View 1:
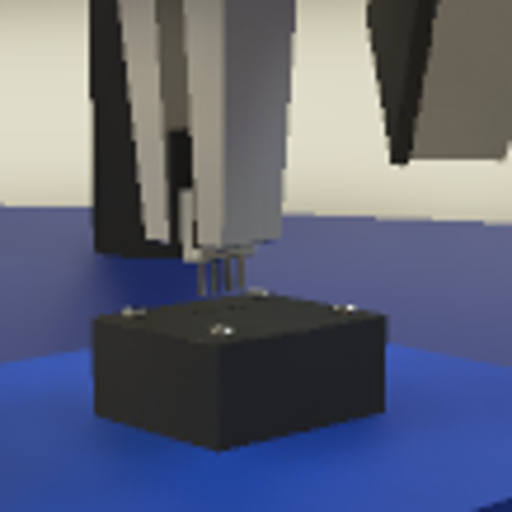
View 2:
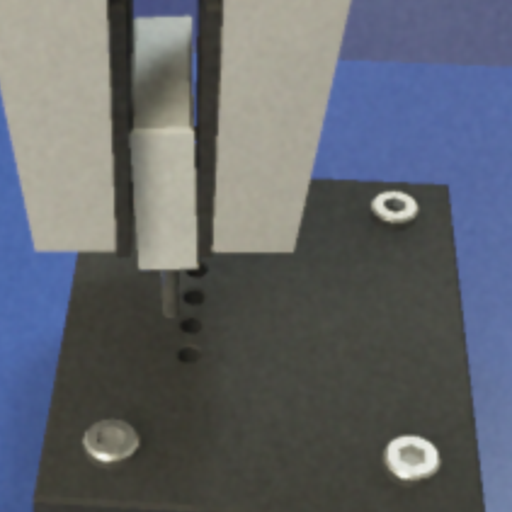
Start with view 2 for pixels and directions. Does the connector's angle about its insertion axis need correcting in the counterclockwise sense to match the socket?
No.

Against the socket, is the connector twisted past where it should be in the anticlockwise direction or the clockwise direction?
anticlockwise

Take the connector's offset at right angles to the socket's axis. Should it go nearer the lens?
Yes

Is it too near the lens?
No

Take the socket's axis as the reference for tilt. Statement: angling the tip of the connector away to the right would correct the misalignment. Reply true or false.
false

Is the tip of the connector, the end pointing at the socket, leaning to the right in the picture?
Yes

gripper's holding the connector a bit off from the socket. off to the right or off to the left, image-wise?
to the left

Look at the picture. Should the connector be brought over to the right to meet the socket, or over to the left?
right
